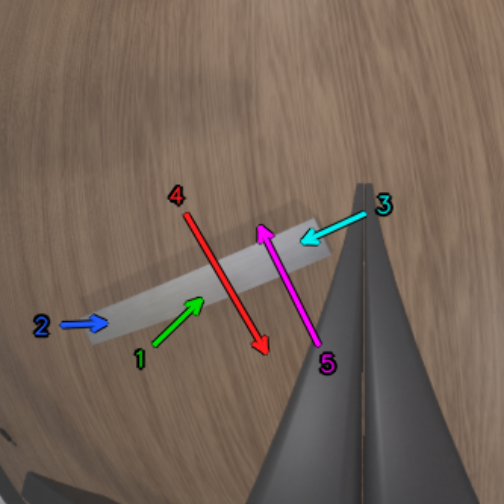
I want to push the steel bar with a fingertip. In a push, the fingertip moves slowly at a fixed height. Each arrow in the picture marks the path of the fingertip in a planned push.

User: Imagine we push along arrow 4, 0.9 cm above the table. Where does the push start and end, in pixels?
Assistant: From (186, 214) to (265, 351)

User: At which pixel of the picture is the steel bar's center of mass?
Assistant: (182, 294)

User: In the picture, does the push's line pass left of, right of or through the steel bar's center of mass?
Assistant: Right of it

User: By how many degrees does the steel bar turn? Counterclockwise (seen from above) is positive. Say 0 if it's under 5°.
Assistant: -37
